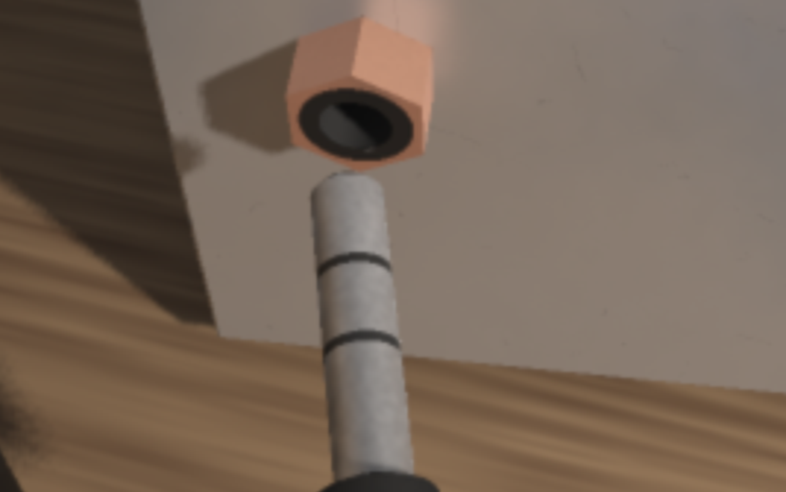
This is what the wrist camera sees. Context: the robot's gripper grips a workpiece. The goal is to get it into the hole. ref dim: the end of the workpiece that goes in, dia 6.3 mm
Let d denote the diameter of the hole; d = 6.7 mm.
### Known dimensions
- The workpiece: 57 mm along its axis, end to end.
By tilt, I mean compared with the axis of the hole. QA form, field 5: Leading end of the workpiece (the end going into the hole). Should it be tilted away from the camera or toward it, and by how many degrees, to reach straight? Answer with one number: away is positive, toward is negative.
-2°
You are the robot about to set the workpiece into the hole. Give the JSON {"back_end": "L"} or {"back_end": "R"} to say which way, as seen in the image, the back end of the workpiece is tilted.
{"back_end": "R"}
